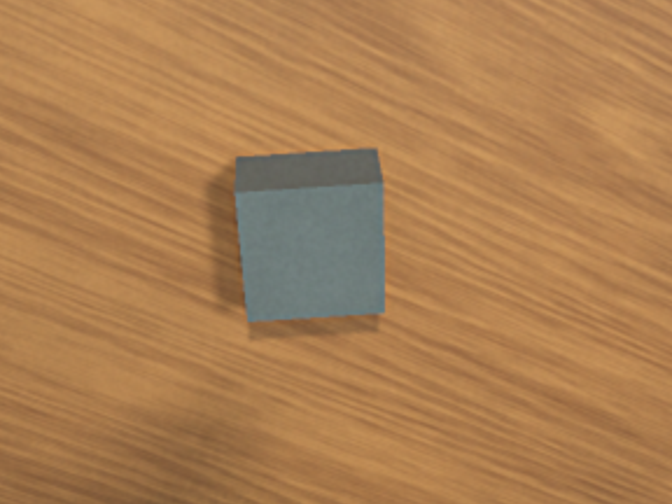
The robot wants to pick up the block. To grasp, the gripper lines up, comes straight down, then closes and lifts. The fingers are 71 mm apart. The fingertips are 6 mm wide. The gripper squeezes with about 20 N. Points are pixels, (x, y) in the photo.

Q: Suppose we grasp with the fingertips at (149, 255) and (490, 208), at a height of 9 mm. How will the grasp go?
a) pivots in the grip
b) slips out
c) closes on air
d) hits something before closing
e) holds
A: e
